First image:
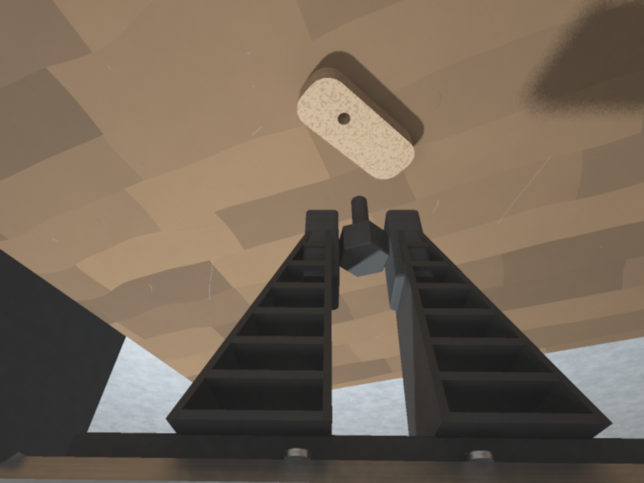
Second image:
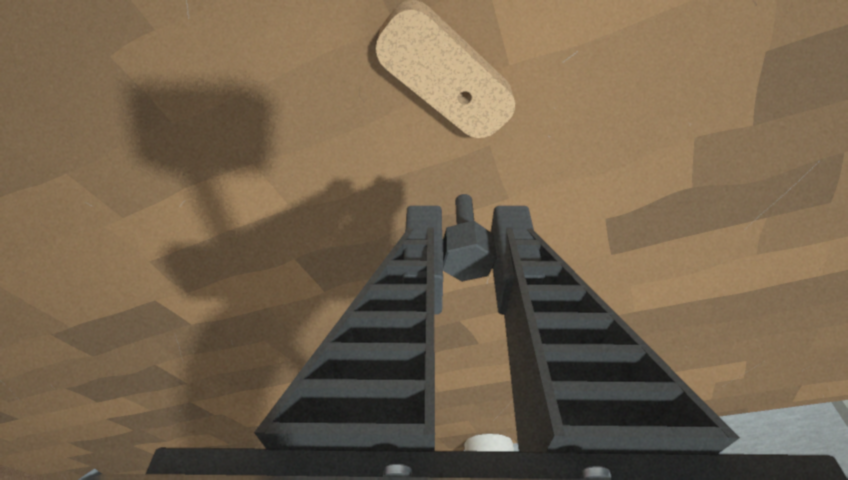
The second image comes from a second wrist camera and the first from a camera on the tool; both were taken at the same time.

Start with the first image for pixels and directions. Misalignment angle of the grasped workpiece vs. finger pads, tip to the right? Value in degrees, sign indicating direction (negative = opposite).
0
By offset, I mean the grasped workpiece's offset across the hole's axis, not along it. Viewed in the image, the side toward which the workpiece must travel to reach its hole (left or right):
Left
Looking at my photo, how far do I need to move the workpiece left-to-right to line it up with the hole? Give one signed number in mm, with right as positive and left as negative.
-4 mm
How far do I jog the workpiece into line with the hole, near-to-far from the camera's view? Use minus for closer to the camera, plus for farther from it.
+2 mm
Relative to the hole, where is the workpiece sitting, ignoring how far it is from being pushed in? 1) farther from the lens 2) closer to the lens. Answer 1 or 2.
2
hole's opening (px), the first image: (344, 118)
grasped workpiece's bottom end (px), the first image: (359, 201)
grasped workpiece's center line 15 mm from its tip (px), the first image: (361, 229)
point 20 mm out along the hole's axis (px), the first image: (345, 140)
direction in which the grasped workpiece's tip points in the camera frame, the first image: [0.01, -0.71, 0.70]
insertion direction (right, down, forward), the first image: [0.01, -0.71, 0.70]
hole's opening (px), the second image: (464, 98)
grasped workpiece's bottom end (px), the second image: (463, 200)
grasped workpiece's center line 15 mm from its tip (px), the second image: (466, 230)
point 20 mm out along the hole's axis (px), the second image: (467, 121)
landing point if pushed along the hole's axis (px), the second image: (456, 104)
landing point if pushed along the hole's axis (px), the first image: (351, 113)
